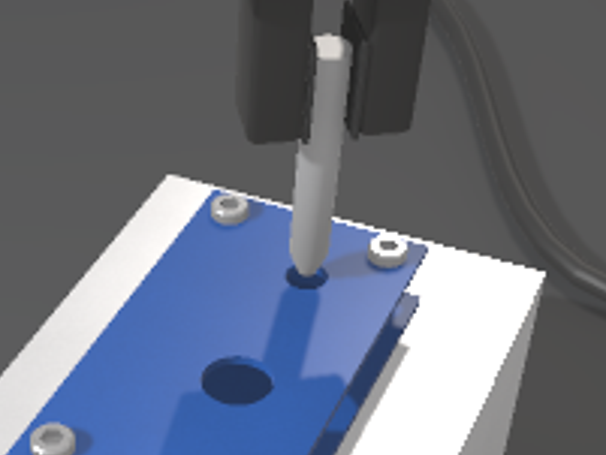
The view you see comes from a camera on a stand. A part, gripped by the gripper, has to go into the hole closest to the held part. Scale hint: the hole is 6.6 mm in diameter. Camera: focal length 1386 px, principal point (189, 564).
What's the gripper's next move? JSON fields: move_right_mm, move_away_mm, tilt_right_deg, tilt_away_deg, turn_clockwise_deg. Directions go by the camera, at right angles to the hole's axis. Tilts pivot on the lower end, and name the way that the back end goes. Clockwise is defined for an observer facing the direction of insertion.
{"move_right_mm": 0.0, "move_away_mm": 0.0, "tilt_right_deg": -1, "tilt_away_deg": 2, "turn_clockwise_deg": 0}
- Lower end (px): (307, 269)
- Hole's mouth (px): (306, 276)
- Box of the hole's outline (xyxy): [286, 263, 326, 288]
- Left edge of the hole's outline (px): (286, 275)
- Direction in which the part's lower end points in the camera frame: [-0.02, 0.63, 0.77]
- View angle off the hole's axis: 53 deg
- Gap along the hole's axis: 1.4 mm
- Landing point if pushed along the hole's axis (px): (306, 276)
